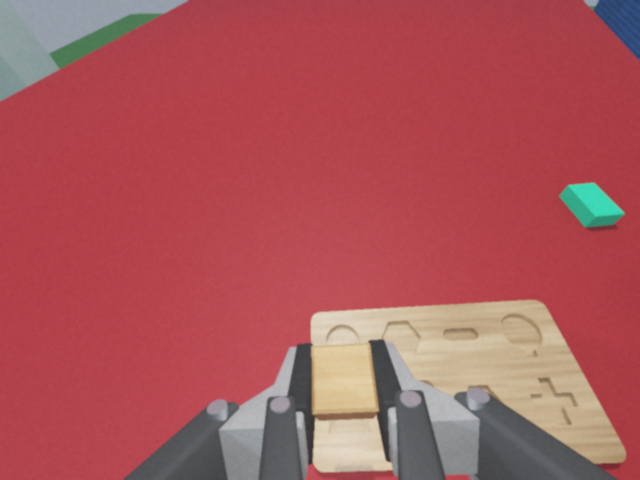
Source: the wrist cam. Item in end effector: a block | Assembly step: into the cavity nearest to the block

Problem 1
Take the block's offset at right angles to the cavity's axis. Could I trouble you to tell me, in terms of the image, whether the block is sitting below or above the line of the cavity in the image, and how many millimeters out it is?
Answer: Below, 2.1 mm

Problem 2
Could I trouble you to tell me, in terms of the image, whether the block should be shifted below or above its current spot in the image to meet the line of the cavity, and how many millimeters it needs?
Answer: Above, 2.1 mm

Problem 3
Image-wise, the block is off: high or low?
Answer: Low

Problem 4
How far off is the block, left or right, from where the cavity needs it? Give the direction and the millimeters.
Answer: 1.5 mm left

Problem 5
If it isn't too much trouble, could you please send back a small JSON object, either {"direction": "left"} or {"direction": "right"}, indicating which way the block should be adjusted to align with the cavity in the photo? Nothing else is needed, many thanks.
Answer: {"direction": "right"}
